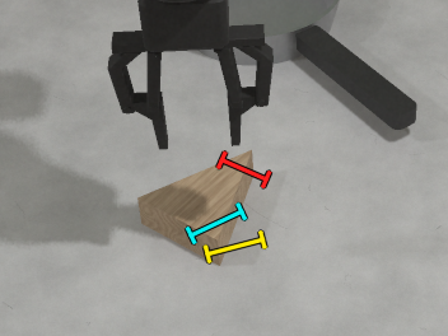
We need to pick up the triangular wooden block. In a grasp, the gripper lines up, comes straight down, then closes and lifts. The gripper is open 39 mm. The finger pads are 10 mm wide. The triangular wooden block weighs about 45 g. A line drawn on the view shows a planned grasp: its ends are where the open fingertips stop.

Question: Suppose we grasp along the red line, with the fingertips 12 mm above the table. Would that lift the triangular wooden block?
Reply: Yes
